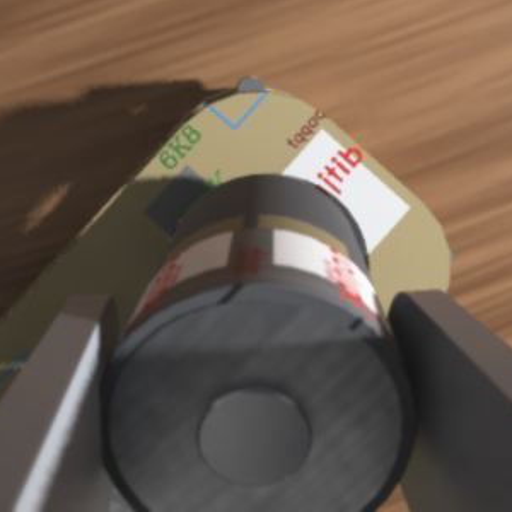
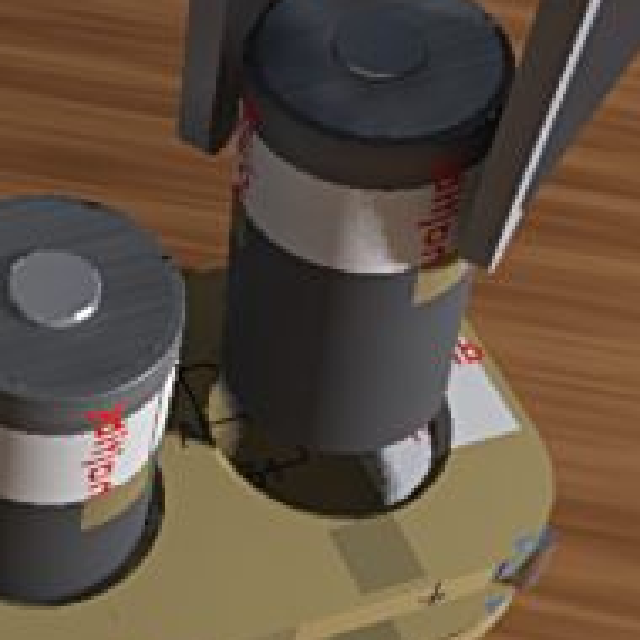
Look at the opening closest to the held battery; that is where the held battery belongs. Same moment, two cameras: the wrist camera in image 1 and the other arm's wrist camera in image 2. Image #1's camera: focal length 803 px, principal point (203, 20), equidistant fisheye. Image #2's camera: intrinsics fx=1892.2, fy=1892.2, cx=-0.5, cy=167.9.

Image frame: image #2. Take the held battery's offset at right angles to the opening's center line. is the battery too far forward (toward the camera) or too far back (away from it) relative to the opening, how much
too far back, 4 mm
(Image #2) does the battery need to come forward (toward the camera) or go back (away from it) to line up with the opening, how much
forward, 4 mm
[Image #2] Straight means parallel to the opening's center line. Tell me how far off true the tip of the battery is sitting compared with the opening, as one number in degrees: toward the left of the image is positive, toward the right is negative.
-5°
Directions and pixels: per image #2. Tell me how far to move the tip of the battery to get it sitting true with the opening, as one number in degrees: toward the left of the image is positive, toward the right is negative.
5°
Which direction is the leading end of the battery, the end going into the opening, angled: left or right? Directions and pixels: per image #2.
right
